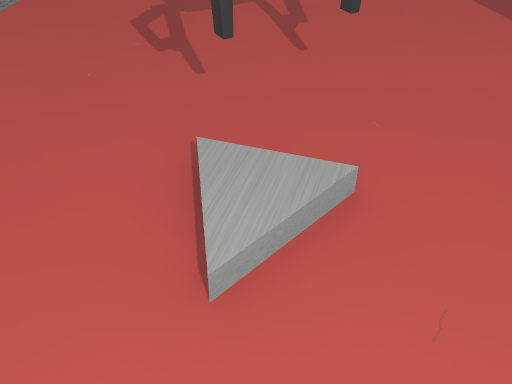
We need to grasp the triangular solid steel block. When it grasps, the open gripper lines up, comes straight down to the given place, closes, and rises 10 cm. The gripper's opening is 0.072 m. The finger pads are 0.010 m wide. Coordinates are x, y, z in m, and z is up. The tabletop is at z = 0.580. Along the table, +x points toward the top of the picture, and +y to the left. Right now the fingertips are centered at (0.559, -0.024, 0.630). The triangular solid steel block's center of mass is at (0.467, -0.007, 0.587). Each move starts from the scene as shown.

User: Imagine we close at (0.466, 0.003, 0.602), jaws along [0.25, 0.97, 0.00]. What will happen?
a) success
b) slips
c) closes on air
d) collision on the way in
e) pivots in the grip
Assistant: c

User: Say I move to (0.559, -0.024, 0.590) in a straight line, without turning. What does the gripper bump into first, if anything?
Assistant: Nothing

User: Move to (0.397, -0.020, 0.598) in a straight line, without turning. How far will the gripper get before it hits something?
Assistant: All the way

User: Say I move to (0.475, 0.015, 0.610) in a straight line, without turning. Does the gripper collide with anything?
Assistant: No
